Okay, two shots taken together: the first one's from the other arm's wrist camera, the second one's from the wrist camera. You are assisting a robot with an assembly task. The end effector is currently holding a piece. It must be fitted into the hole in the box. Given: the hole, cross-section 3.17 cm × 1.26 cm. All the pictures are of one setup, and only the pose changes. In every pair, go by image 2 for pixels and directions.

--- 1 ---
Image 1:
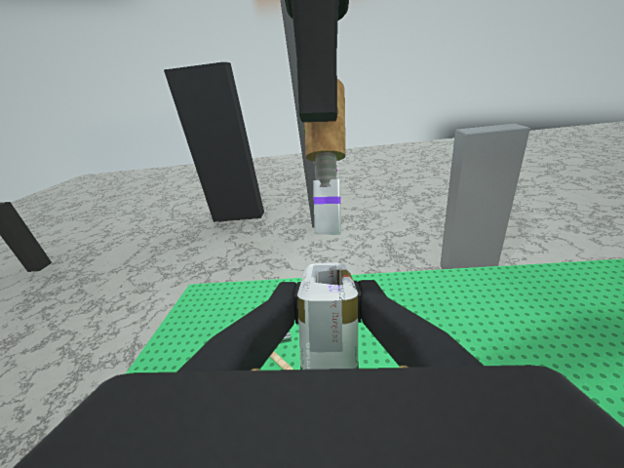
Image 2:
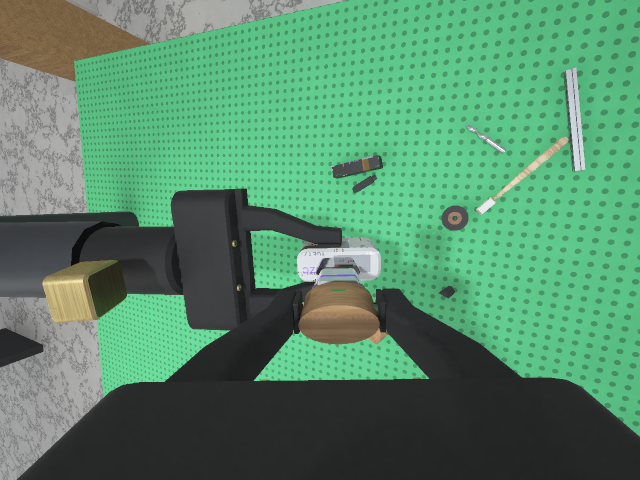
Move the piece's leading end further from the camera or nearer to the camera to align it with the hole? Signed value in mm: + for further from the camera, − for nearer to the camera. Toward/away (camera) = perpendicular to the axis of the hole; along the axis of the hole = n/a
0.0
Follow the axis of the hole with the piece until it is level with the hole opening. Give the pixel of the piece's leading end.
(337, 266)

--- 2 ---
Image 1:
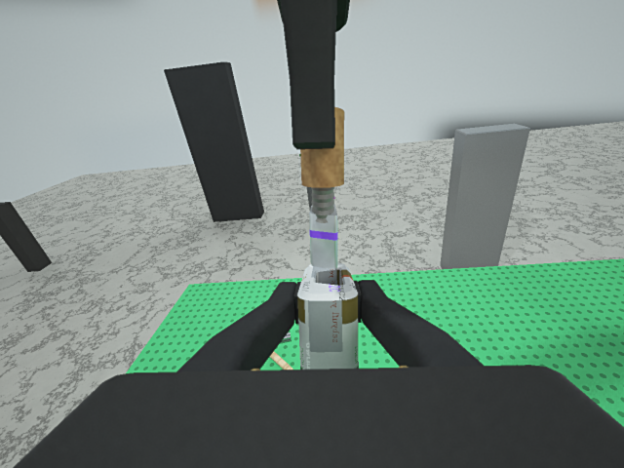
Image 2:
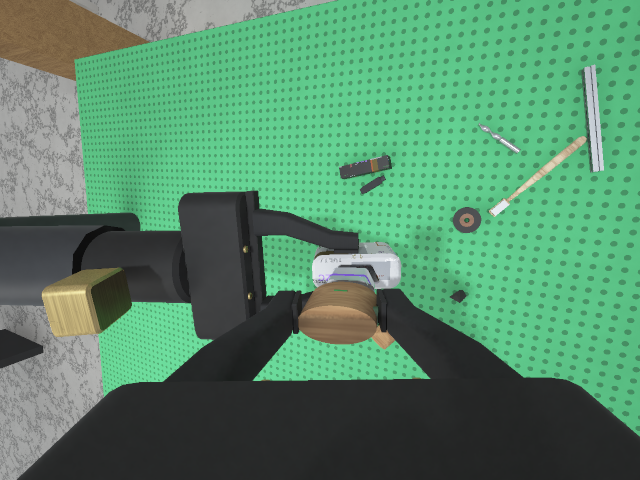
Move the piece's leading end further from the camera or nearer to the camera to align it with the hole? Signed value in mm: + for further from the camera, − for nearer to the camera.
+2.6
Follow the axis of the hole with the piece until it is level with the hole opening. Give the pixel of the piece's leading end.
(350, 271)

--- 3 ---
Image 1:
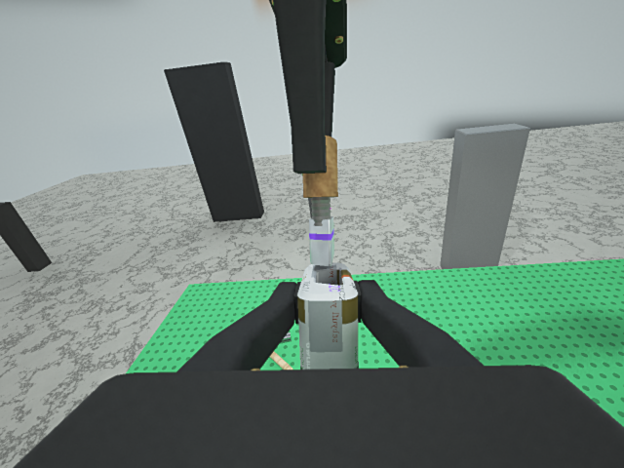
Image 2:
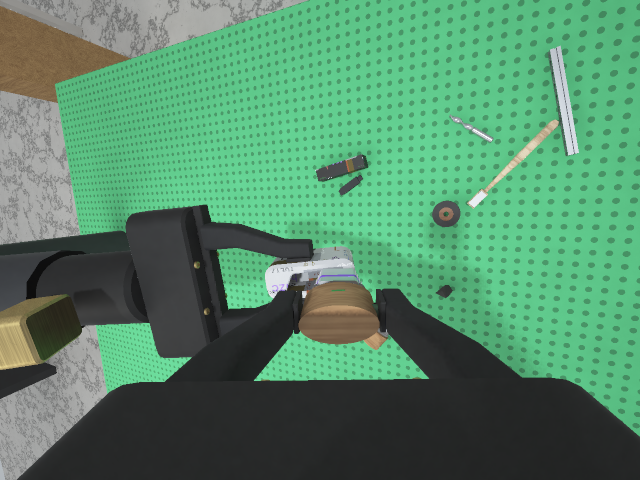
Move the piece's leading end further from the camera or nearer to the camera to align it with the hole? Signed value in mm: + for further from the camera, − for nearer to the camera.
+7.3
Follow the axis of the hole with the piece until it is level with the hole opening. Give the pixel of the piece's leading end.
(338, 274)
